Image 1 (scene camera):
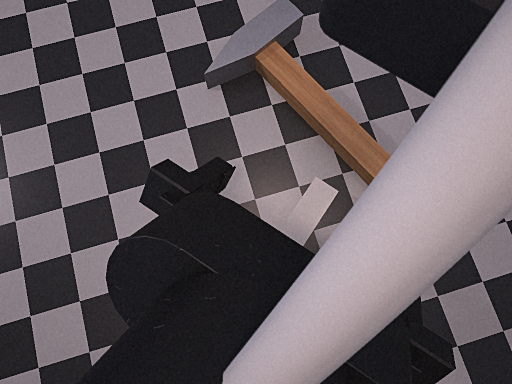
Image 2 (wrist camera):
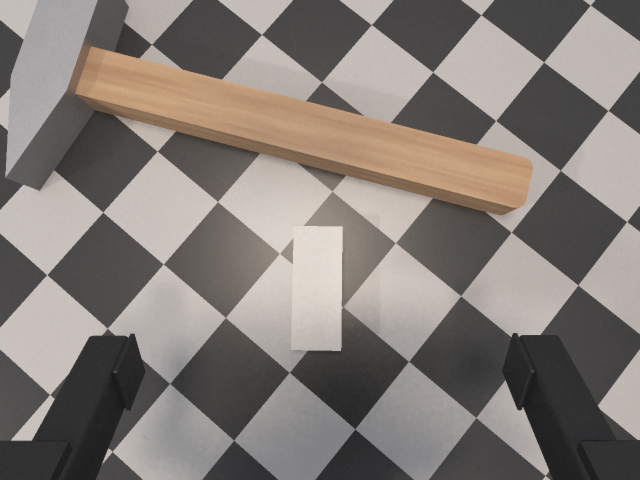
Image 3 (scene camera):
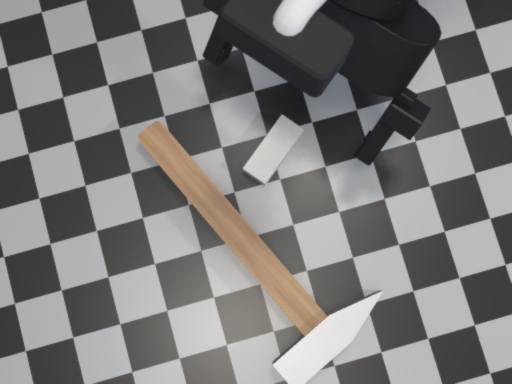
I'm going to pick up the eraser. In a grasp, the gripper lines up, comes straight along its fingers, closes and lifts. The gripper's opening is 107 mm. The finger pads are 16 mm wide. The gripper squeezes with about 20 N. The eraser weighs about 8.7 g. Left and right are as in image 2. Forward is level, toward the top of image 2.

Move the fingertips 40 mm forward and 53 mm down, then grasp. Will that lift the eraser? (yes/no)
yes

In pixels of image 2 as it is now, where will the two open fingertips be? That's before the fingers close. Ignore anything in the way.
(192, 238) and (454, 237)
